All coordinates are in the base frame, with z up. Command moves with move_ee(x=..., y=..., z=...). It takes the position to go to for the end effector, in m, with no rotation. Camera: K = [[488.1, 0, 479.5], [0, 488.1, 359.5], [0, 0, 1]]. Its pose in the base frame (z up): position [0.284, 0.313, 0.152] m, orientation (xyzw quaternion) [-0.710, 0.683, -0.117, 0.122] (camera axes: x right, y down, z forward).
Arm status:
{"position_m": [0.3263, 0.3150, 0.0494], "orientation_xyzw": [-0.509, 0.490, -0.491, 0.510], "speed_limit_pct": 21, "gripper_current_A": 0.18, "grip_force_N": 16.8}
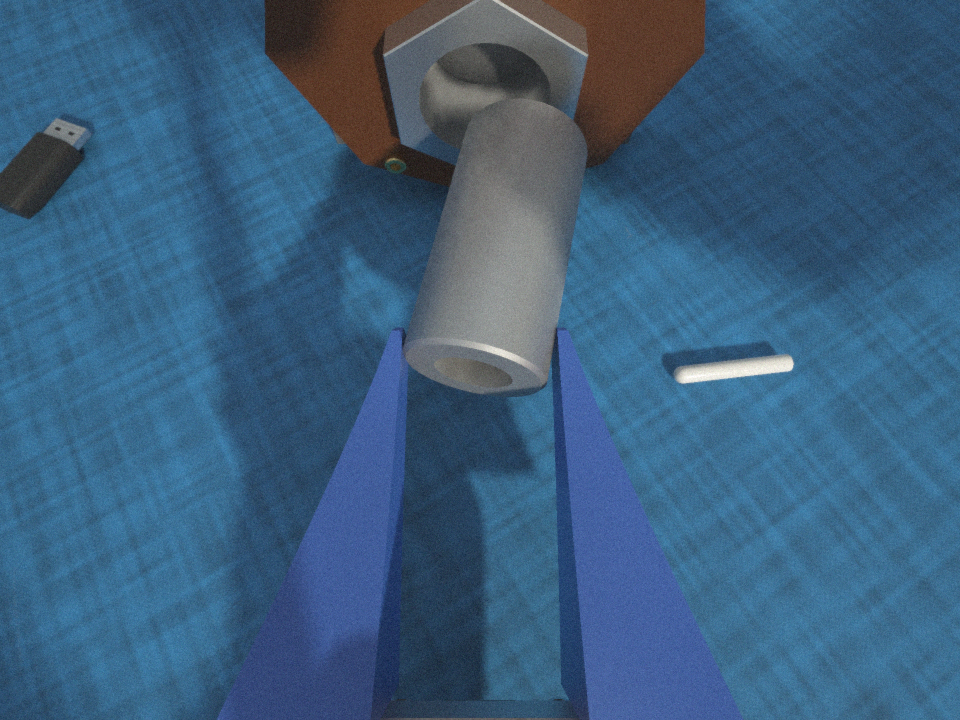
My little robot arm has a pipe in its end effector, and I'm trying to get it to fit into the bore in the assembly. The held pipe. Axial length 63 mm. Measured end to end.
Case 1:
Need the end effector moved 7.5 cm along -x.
move_ee(x=0.2513, y=0.3150, z=0.0494)
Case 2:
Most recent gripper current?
0.18 A
